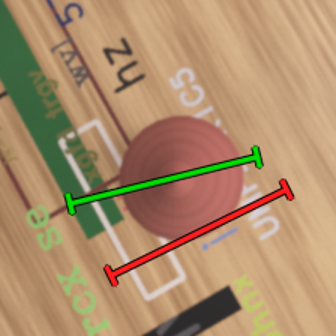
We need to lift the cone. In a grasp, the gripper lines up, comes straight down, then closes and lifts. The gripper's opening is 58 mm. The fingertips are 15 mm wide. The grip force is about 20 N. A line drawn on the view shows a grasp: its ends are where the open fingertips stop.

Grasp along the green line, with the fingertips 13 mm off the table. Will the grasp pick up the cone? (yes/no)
no
